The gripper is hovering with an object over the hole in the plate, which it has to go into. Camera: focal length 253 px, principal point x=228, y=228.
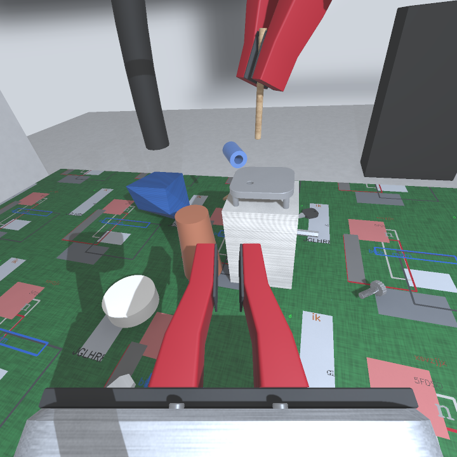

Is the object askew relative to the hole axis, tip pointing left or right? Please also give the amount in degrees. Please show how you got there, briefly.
Tip at x=257, y=138
50 mm back along its center line: x=261, y=61
If it were straight, that would be at x=256, y=61
The difference has a component of 5.0 px right
At about 1.57 px/mm, that's 5.0 / 1.57 = 3.2 mm
Its back end leans asin(3.2 / 50) = 4° that way, so its tip points left
So: Left, 4°
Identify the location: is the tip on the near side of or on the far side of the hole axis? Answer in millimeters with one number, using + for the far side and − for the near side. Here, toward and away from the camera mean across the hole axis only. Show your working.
Tip at x=257, y=138, hole at x=250, y=182
Gap along the axis ≈ 35.0 mm
Pushed straight in, it lands at x=258, y=179
Its miss has a component of 2.7 px to the far side
Scale that way ≈ 0.56 px/mm
Offset = 2.7 / 0.56 = 4.8 mm
So: 4.8
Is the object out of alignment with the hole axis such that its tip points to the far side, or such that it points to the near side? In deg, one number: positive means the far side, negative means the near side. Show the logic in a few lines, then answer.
If it were straight, the object would be seen about 71° from end-on
It's seen about 68° from end-on
Its back end leans 71 - 68 = 3° to the near side, so its tip points to the far side
So: 3
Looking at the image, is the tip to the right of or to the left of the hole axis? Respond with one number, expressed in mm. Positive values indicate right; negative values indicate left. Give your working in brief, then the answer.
Tip at x=257, y=138, hole at x=250, y=182
Gap along the axis ≈ 35.0 mm
Pushed straight in, it lands at x=258, y=179
Its miss has a component of 8.6 px right
Scale that way ≈ 1.19 px/mm
Offset = 8.6 / 1.19 = 7.2 mm
So: 7.2
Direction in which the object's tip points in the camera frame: [0.03, 0.74, 0.67]
